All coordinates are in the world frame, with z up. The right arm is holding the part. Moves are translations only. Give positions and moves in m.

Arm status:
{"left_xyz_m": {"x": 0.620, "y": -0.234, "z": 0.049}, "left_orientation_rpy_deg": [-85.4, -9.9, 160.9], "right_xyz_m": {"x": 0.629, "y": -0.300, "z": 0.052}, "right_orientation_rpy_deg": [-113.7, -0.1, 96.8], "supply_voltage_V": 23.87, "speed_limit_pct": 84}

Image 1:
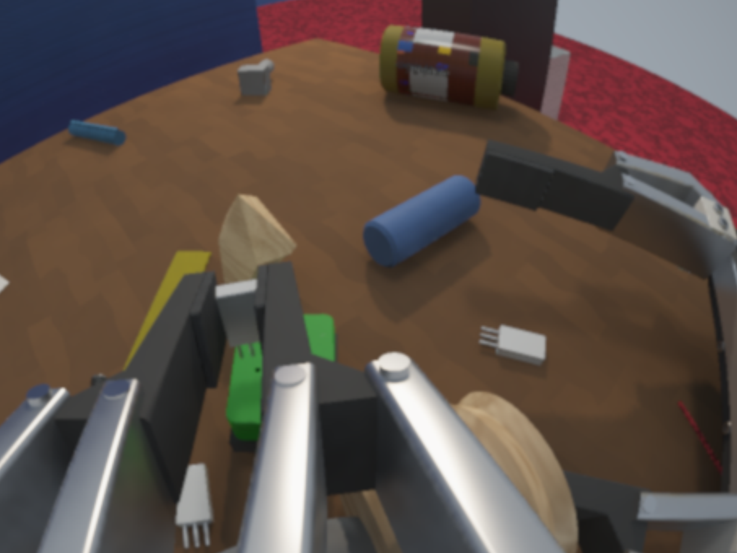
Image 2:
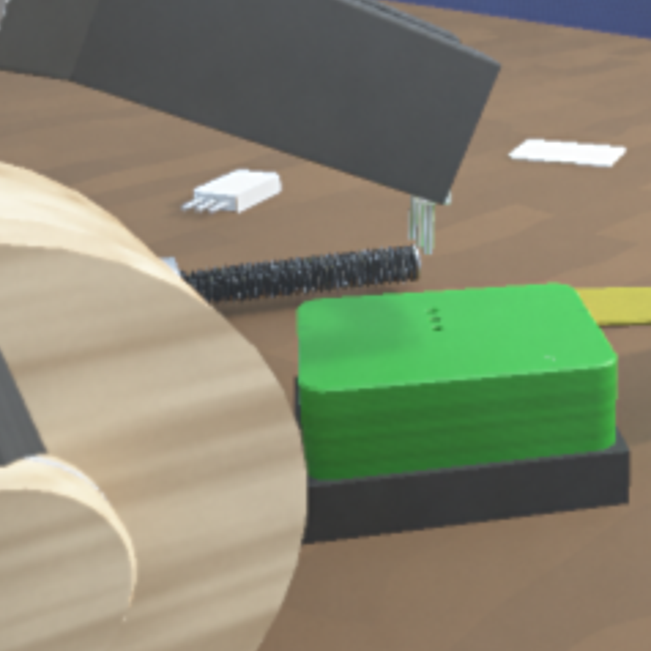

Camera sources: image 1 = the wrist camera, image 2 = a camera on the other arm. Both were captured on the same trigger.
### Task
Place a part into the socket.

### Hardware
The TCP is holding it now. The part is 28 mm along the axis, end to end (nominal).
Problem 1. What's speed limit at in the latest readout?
84%
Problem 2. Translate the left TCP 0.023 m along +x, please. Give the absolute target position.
{"x": 0.643, "y": -0.234, "z": 0.049}
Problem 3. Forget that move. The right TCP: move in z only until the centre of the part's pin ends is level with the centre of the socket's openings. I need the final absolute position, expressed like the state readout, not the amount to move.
{"x": 0.629, "y": -0.300, "z": 0.041}
